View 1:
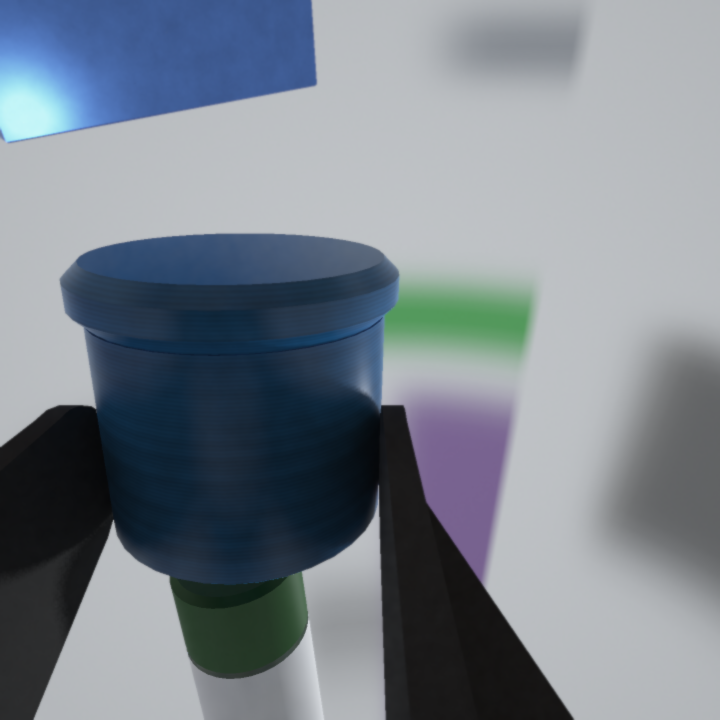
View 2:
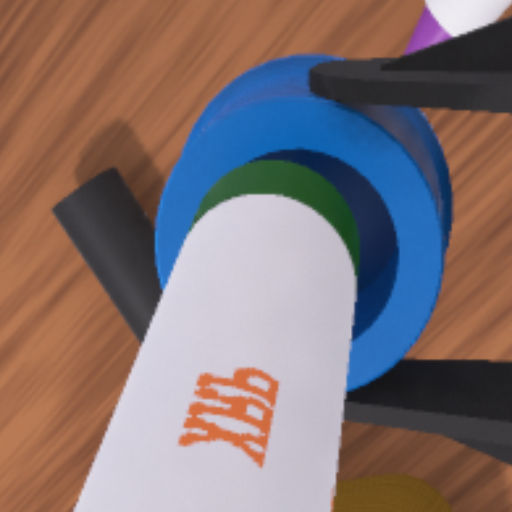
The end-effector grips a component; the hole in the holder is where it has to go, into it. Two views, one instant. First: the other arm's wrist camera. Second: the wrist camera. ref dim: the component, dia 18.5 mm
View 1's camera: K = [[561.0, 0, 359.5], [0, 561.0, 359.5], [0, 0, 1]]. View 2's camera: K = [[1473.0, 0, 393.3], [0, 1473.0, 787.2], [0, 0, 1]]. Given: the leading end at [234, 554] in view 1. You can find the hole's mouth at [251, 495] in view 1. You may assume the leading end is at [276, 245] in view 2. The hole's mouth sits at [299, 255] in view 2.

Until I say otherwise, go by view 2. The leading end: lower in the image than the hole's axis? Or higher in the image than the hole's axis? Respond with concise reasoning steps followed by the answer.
Leading end at [276, 245], hole at [299, 255]
Gap along the axis ≈ 11.2 mm
Pushed straight in, it lands at [284, 225]
Its miss has a component of 30.6 px toward the top of the picture
Scale that way ≈ 8.94 px/mm
Offset = 30.6 / 8.94 = 3.4 mm
Final answer: higher

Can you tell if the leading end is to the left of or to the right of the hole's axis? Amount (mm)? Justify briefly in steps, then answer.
Leading end at [276, 245], hole at [299, 255]
Gap along the axis ≈ 11.2 mm
Pushed straight in, it lands at [284, 225]
Its miss has a component of 14.0 px left
Scale that way ≈ 8.53 px/mm
Offset = 14.0 / 8.53 = 1.6 mm
Final answer: 1.6 mm left

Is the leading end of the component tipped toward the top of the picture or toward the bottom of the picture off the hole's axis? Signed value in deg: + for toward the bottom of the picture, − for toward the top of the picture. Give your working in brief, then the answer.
Leading end at [276, 245]
50 mm back along its center line: [228, 436]
If it were straight, that would be at [225, 376]
The difference has a component of 61.8 px toward the bottom of the picture
At about 12.03 px/mm, that's 61.8 / 12.03 = 5.1 mm
Its tail end leans asin(5.1 / 50) = 6° that way, so its leading end points toward the top of the picture
Final answer: -6
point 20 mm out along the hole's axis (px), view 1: [258, 611]
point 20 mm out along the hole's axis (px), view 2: [286, 296]
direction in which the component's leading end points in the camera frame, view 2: [0.02, -0.61, 0.79]
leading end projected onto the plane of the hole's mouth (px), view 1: [229, 488]
